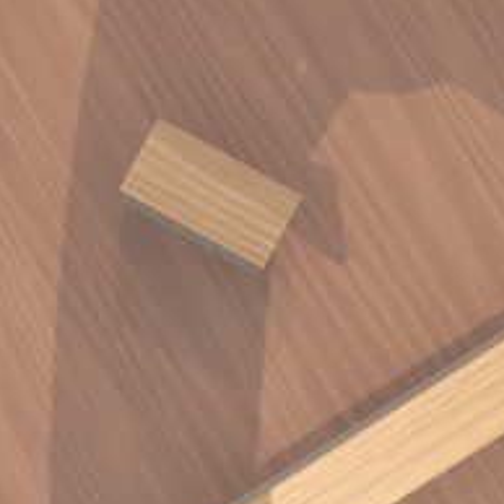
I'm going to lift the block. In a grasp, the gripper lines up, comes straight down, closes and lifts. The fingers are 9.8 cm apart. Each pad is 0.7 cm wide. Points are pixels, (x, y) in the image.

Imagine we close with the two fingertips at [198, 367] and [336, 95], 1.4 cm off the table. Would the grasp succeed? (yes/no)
yes
